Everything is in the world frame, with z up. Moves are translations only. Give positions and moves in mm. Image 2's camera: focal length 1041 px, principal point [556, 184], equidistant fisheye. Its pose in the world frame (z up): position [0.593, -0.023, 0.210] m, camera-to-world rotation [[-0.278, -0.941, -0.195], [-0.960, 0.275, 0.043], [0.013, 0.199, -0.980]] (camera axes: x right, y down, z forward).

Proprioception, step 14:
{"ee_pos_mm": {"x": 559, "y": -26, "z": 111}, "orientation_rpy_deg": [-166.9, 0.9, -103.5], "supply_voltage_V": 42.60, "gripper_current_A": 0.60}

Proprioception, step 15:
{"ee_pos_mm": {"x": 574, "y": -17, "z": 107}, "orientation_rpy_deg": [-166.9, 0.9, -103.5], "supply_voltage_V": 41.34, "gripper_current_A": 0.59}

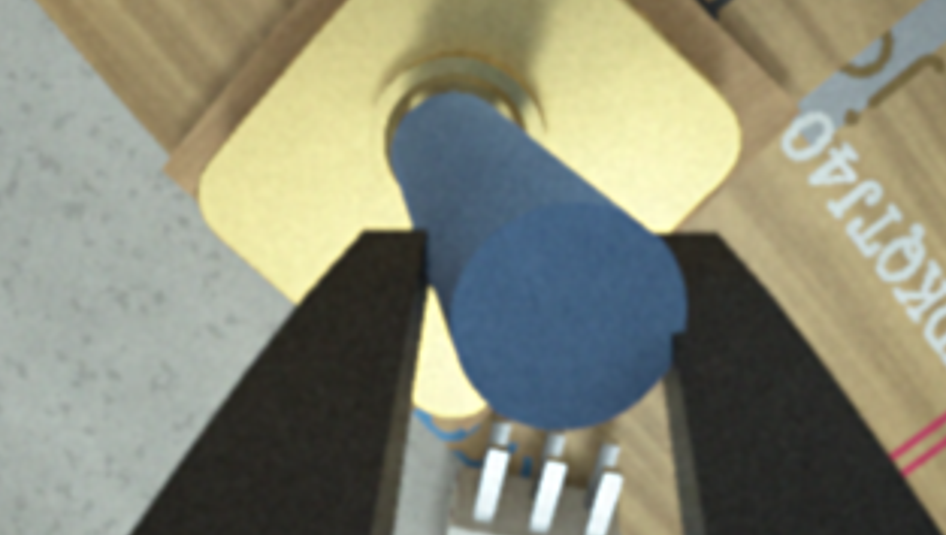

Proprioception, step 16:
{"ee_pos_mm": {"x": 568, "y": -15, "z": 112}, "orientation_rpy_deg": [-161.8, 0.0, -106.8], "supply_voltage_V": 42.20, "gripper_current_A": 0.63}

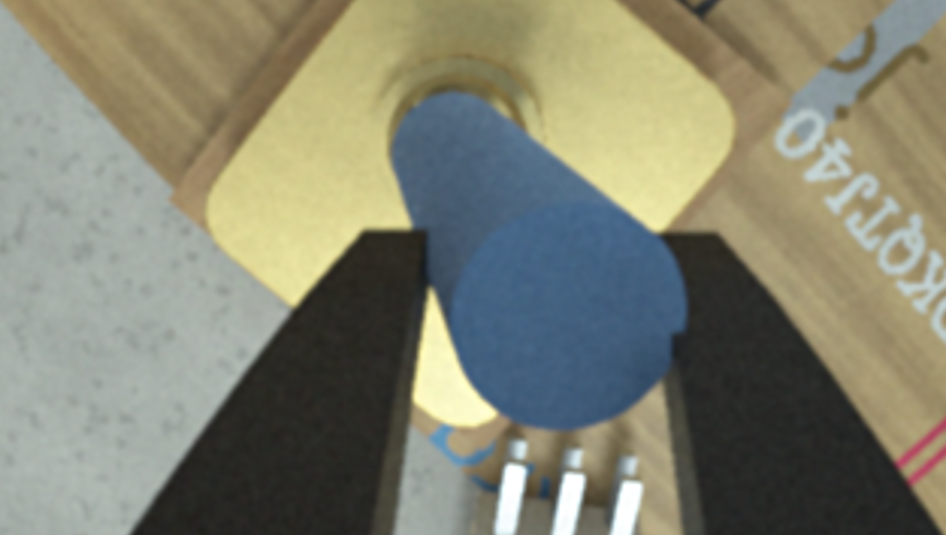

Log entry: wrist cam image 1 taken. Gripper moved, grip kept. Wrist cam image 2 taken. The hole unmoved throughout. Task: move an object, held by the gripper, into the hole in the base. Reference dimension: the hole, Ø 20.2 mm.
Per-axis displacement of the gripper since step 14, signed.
{"x": 9, "y": 11, "z": 1}

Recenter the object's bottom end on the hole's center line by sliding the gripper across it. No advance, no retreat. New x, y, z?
{"x": 568, "y": -15, "z": 112}

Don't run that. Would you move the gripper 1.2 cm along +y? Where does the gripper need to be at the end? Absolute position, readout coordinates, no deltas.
{"x": 568, "y": -3, "z": 112}
